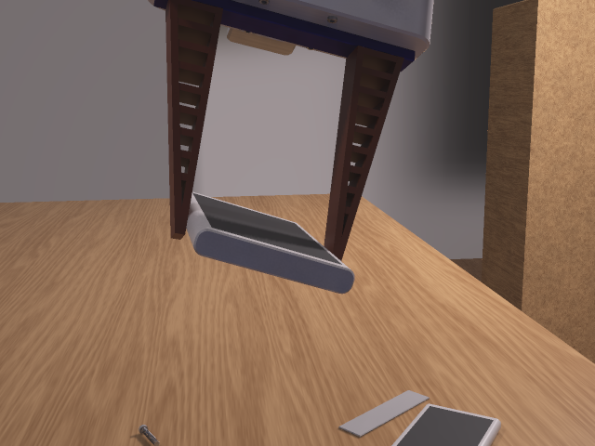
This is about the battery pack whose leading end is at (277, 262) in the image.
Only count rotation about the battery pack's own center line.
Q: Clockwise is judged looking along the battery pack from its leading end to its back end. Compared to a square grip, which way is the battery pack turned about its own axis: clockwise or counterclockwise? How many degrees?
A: Clockwise, 5.4°
